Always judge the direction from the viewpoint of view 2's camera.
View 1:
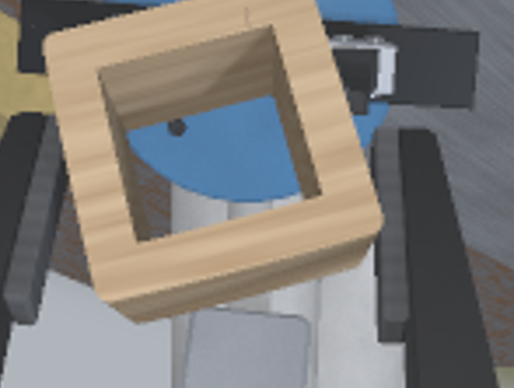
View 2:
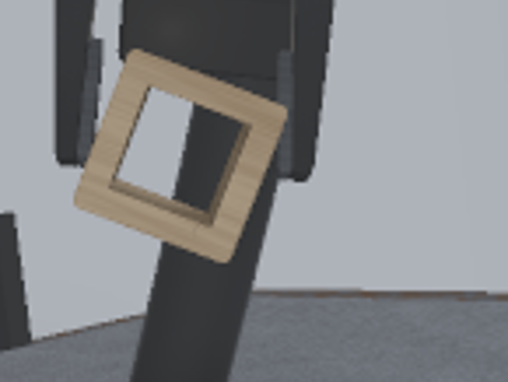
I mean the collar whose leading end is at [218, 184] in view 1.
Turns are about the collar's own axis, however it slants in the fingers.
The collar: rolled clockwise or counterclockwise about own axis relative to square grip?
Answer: Clockwise
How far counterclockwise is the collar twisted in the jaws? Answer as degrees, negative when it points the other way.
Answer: -17.5
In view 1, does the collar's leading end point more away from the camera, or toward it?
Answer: Away
